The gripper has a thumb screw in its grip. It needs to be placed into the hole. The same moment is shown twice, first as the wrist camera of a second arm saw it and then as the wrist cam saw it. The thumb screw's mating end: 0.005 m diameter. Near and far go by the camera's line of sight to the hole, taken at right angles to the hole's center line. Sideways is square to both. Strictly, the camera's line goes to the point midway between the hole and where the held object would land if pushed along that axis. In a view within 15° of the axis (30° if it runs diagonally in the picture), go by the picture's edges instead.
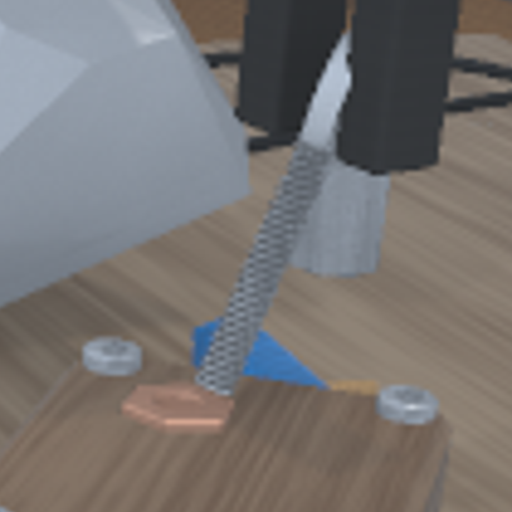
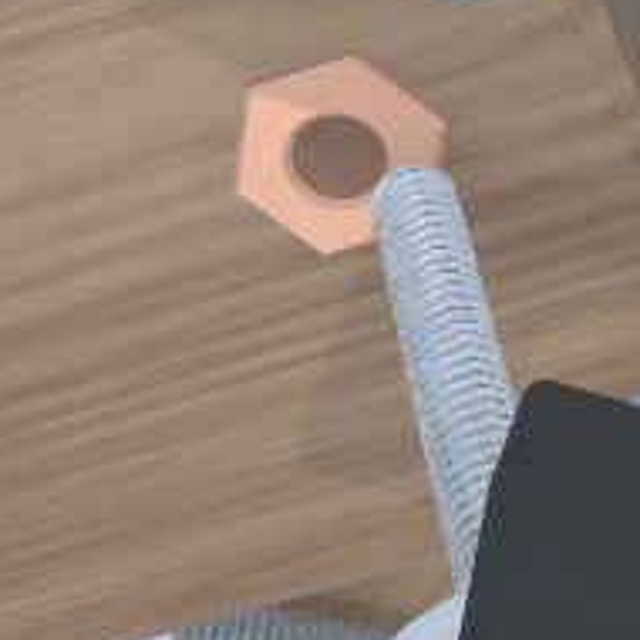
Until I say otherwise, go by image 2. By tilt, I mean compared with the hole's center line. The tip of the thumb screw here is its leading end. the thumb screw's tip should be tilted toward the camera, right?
no

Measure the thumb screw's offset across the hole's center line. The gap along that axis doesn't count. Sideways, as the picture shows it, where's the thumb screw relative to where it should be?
Too far right

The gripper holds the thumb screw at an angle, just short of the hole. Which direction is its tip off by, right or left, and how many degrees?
Left, 20 degrees

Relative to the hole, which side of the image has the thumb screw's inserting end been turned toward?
Left

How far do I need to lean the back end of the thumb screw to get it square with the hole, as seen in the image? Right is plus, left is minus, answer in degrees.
-20°
